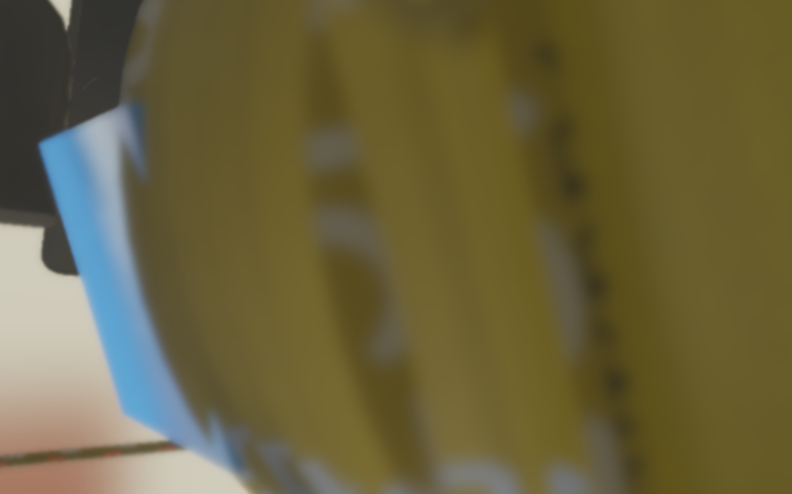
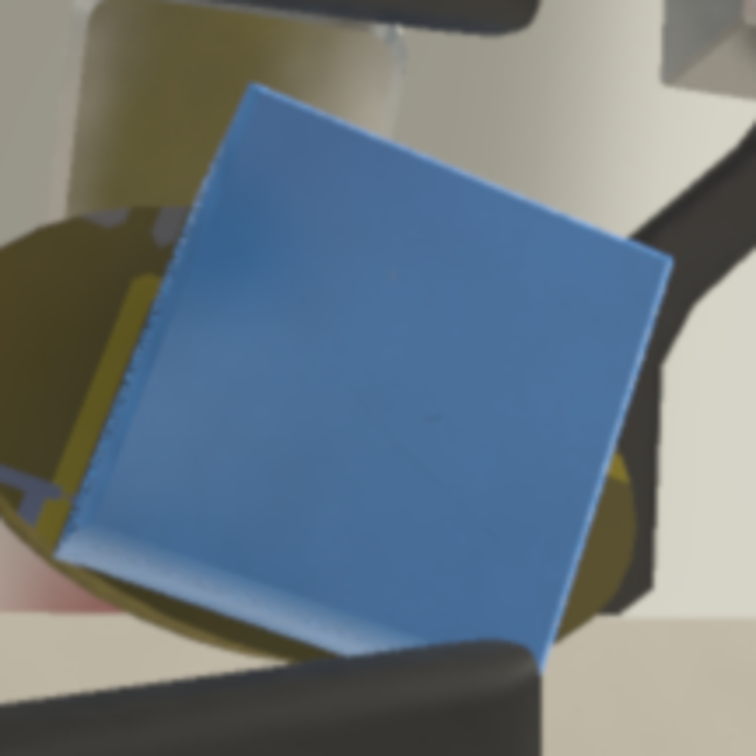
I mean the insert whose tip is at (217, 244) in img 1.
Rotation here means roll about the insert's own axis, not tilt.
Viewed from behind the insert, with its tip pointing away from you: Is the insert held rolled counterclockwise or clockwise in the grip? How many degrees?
15.4 degrees counterclockwise
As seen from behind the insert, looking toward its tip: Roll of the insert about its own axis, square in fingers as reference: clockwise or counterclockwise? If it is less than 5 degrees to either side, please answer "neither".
counterclockwise
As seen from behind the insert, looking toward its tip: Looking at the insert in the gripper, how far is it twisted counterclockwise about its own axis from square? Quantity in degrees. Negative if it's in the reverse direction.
15.4
